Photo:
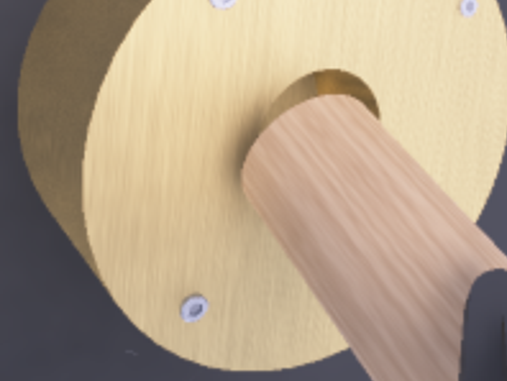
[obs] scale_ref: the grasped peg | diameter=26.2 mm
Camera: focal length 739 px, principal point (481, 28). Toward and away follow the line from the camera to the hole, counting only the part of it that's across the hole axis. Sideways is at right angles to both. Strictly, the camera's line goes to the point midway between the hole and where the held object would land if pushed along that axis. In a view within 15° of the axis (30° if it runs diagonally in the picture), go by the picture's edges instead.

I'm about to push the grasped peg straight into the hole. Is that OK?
Not yet. Tilt the grasped peg's back end 16° toward the top of the picture and 14° nearer to the camera, pivoting on its tip. Move the grasped peg 3.7 mm toward the top of the picture and 4.1 mm further from the camera. Then push it straight in.
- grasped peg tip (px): (309, 153)
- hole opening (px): (322, 137)
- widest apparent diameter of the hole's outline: 144 px
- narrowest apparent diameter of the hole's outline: 114 px
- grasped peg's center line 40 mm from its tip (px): (439, 314)
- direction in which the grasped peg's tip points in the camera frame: [-0.63, -0.51, 0.58]
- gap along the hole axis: 4.7 mm
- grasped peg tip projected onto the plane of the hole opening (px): (296, 145)
